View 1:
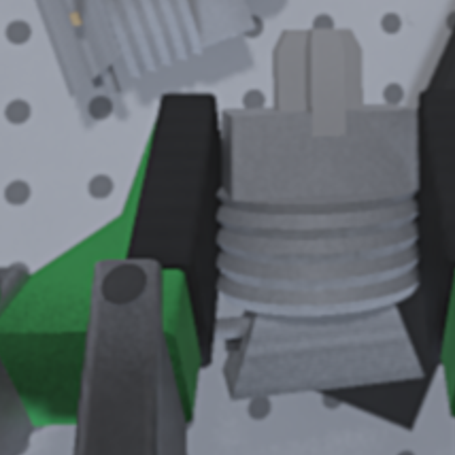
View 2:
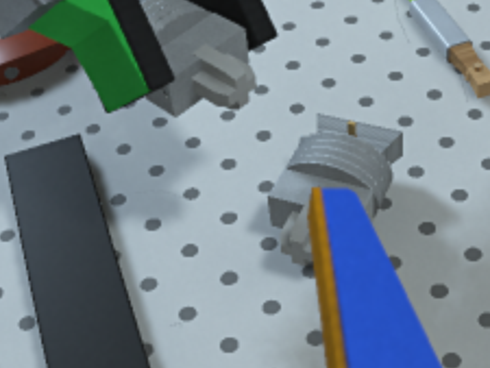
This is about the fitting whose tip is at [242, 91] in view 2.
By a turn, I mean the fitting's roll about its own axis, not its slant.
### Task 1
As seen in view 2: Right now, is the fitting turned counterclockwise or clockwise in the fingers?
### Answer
counterclockwise
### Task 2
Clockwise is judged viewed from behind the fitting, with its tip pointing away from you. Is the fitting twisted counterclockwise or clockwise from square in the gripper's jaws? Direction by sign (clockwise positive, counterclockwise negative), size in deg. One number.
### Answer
+14
